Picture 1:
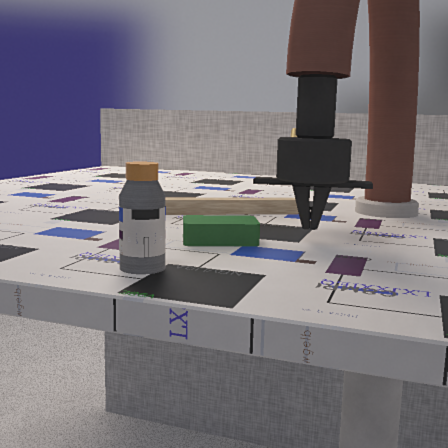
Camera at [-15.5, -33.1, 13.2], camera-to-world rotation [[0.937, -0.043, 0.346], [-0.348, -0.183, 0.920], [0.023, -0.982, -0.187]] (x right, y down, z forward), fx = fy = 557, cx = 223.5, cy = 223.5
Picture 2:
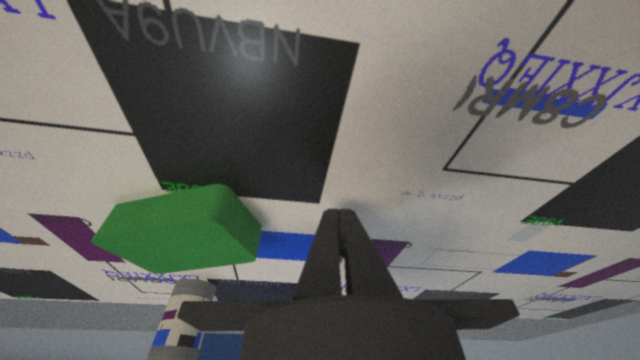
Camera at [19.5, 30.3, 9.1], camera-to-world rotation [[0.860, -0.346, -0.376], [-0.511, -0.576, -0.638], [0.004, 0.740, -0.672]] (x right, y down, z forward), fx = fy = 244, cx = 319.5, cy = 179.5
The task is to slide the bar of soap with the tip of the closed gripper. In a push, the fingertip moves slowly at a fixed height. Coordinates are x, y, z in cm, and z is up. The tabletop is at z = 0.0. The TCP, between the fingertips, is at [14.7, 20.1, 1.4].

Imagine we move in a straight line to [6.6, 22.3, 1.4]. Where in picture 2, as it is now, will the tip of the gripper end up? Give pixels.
[205, 233]

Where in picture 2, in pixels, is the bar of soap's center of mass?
[186, 233]

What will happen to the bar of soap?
It slides along with almost no turn.

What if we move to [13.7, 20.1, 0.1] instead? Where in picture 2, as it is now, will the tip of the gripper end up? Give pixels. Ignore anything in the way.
[322, 199]

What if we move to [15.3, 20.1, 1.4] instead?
[349, 209]

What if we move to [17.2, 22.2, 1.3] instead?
[364, 171]

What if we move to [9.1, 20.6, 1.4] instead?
[255, 235]
